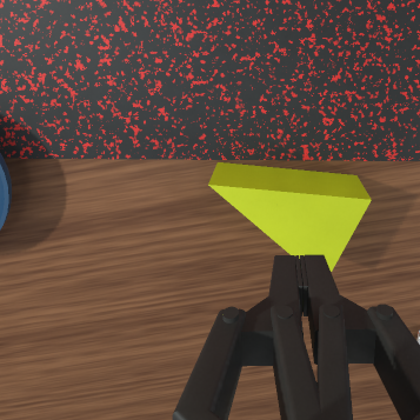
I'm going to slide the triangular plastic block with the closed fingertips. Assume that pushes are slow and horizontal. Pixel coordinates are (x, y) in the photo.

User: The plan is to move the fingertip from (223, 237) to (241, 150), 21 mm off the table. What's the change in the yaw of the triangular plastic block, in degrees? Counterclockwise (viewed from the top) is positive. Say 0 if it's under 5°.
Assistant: -34
